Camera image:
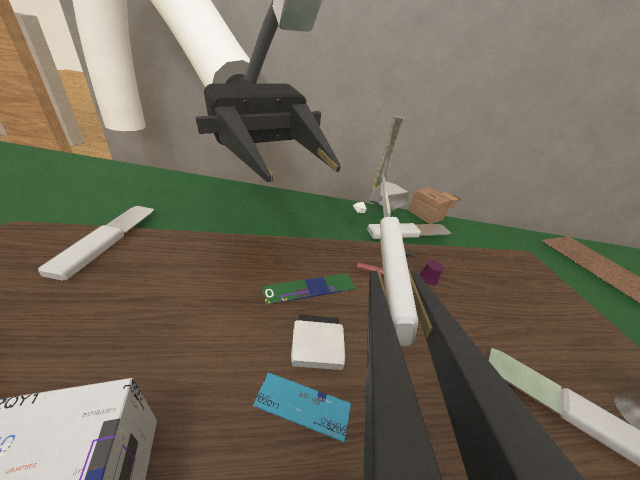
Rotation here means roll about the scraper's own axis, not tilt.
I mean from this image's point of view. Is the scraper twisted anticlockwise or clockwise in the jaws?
anticlockwise
